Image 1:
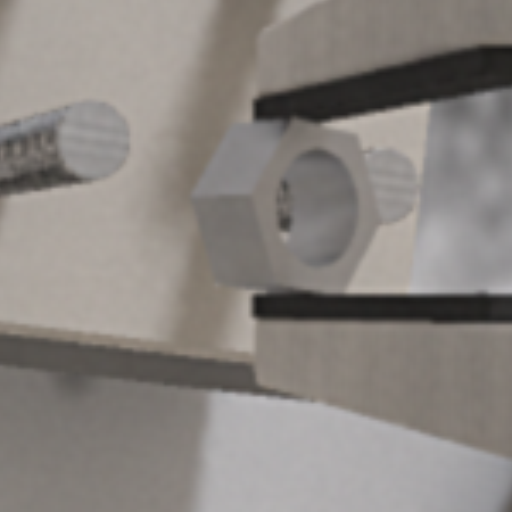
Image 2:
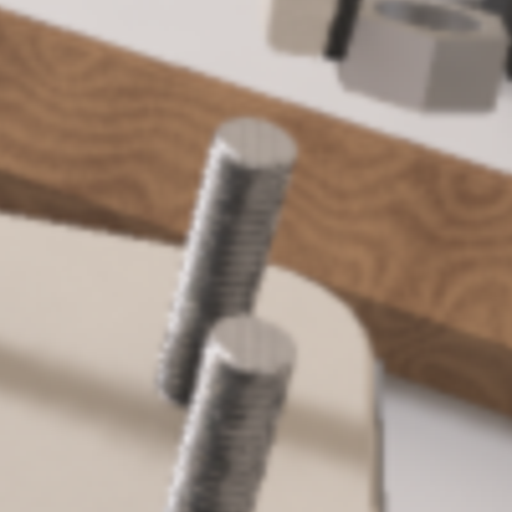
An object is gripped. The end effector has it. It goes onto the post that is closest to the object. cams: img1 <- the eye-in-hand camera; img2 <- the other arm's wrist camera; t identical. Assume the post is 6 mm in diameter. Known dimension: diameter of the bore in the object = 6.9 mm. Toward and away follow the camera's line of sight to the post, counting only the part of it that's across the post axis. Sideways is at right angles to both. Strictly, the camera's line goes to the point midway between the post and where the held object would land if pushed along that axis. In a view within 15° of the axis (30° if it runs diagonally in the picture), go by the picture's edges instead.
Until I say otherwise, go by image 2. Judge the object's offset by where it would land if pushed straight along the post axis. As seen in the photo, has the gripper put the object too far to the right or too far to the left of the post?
It has put it too far to the right.
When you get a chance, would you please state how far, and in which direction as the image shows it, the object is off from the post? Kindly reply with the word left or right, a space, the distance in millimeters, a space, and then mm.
right 5.4 mm
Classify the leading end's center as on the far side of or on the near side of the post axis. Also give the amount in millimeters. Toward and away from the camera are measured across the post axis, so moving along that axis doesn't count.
3.2 mm to the far side
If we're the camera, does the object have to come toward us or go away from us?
toward us
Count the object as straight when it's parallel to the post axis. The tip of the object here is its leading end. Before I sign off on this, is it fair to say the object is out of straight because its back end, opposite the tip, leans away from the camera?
Yes
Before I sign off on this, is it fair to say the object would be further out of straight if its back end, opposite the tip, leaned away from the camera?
Yes
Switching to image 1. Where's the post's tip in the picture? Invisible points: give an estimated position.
(94, 140)
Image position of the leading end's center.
(252, 210)
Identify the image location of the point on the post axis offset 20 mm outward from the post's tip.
(225, 110)
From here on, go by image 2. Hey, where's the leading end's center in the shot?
(412, 91)
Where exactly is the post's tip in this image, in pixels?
(254, 341)
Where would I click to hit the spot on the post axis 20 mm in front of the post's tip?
(318, 100)
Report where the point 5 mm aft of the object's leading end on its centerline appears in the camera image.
(427, 17)
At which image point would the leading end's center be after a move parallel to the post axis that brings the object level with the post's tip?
(342, 337)
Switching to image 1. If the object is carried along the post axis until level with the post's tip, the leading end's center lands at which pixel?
(114, 224)
